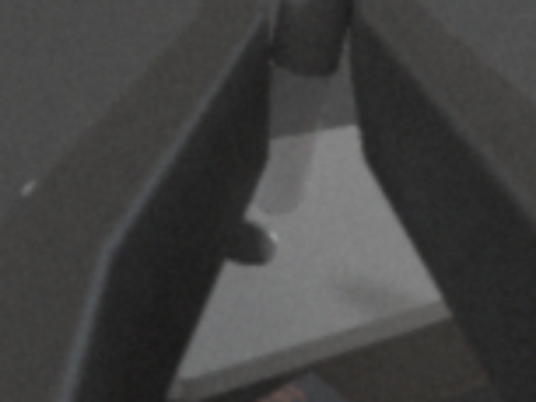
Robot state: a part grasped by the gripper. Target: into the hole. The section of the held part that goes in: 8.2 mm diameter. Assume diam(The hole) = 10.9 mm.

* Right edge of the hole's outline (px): [277, 250]
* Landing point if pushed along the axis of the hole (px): [261, 252]
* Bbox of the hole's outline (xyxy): [204, 217, 277, 264]
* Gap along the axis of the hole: 6.9 mm
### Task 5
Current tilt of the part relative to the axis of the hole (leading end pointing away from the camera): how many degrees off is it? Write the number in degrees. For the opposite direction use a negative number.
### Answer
-1
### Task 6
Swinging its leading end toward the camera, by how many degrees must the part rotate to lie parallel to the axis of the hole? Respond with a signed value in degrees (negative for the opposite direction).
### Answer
-1
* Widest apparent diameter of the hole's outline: 75 px
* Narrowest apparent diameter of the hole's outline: 43 px
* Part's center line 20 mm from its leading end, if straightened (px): [302, 83]
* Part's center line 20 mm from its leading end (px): [299, 81]
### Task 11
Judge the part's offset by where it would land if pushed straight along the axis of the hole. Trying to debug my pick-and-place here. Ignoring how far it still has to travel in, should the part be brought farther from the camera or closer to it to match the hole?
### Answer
Farther
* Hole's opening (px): [241, 239]
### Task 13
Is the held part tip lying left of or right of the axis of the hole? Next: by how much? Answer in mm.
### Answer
3.3 mm right
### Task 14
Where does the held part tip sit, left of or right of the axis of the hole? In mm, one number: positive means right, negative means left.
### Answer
3.3
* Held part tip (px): [272, 210]
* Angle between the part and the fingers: 92°
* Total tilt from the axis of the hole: 2°
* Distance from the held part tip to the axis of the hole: 3.7 mm
